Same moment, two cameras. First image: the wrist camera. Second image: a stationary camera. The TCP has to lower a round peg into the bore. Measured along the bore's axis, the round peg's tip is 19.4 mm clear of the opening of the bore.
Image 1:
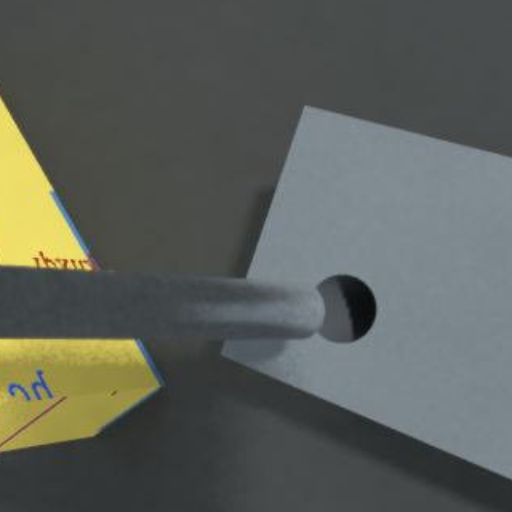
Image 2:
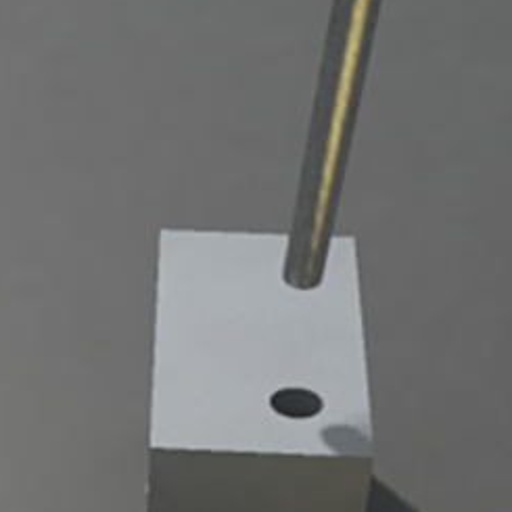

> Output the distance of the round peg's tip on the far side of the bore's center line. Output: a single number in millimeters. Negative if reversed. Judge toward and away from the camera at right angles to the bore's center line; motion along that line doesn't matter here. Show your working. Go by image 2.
Image 2: tip at (302, 275), bore at (296, 402)
Image 1: tip at (298, 310), bore at (341, 309)
Let g be the gap along the axis, d the offset away from image 2's camera, and s the offset to the right in image 2
s ≈ -1.2 mm
In image 2 it looks 17.5 mm out along the axis: 0.82 g + 0.58 d = 17.5
In image 1 it looks 4.0 mm out along the axis: 0.35 g - 0.84 d + 0.41 s = 4.0
Solving: g = 19.4 mm, d = 2.7 mm
Answer: 2.7
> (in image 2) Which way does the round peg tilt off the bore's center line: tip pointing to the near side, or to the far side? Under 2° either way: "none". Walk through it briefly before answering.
Tip at (302, 275)
30 mm back along its center line: (337, 99)
If it were straight, that would be at (324, 73)
The difference has a component of 20.9 px to the near side
At about 3.63 px/mm, that's 20.9 / 3.63 = 5.8 mm
Its rear end leans asin(5.8 / 30) = 11° that way, so its tip points to the far side
Answer: far side
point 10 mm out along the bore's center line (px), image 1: (306, 309)
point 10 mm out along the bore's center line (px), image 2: (303, 344)
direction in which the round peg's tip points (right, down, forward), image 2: [-0.04, 0.57, 0.82]
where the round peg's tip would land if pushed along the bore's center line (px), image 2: (289, 390)
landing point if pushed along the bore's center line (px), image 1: (368, 310)
